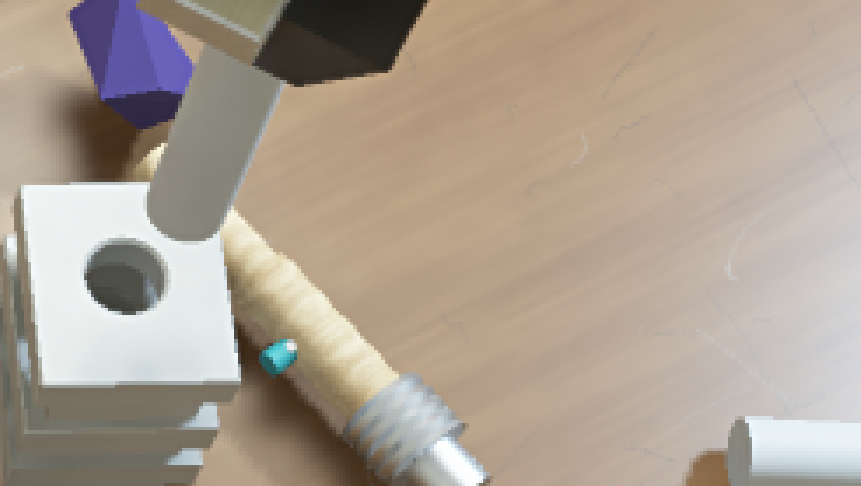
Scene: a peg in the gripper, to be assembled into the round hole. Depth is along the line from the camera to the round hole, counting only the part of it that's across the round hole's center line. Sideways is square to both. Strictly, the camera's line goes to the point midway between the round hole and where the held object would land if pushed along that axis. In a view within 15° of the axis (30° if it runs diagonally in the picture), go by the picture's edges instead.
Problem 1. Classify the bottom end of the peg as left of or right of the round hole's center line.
Right
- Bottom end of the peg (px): (186, 206)
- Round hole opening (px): (125, 276)
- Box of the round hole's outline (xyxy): [85, 240, 166, 312]
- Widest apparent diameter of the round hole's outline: 82 px
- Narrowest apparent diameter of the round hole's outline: 70 px
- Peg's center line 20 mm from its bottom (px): (212, 142)
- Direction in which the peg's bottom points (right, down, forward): [-0.03, 0.45, 0.89]
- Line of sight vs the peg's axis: 30°
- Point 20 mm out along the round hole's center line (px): (148, 215)
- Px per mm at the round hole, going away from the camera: 5.6
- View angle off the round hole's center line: 29°
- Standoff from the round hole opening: 27.5 mm
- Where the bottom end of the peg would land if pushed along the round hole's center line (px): (153, 290)
